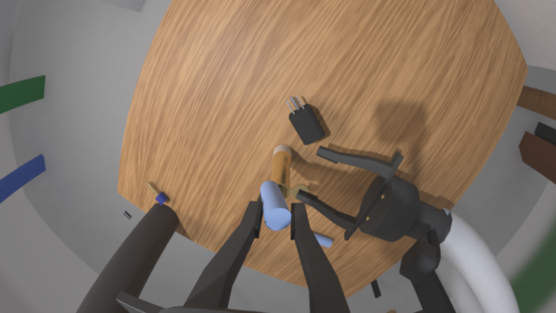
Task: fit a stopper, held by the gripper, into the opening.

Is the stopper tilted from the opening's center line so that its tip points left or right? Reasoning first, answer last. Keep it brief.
Tip at [269, 188]
30 mm back along its center line: [274, 207]
If it were straight, that would be at [265, 211]
The difference has a component of 8.6 px right
At about 1.46 px/mm, that's 8.6 / 1.46 = 5.9 mm
Its back end leans asin(5.9 / 30) = 11° that way, so its tip points left
Answer: Left
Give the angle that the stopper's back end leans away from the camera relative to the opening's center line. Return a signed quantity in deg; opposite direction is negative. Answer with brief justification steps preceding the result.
Tip at [269, 188]
30 mm back along its center line: [274, 207]
If it were straight, that would be at [265, 211]
The difference has a component of 4.3 px towards the camera
At about 1.13 px/mm, that's 4.3 / 1.13 = 3.8 mm
Its back end leans asin(3.8 / 30) = 7° that way, so its tip points away from the camera
Answer: -7
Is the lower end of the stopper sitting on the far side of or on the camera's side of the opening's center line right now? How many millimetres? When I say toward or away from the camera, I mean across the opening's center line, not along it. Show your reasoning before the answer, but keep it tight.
Tip at [269, 188], opening at [279, 192]
Gap along the axis ≈ 17.9 mm
Pushed straight in, it lands at [271, 178]
Its miss has a component of 13.1 px towards the camera
Scale that way ≈ 0.94 px/mm
Offset = 13.1 / 0.94 = 13.9 mm
Answer: Camera's side, 13.9 mm
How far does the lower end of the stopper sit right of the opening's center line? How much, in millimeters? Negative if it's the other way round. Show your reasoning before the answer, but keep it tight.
Tip at [269, 188], opening at [279, 192]
Gap along the axis ≈ 17.9 mm
Pushed straight in, it lands at [271, 178]
Its miss has a component of 9.6 px left
Scale that way ≈ 1.1 px/mm
Offset = 9.6 / 1.1 = 8.7 mm
Answer: -8.7
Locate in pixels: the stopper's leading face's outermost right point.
[278, 189]
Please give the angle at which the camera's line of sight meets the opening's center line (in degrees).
33°
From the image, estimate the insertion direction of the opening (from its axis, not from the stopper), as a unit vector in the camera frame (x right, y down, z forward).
[0.04, -0.39, 0.92]
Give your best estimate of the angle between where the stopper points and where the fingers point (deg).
14°
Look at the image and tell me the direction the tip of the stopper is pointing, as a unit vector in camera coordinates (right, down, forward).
[-0.17, -0.29, 0.94]
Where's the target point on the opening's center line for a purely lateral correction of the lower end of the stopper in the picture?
[278, 203]
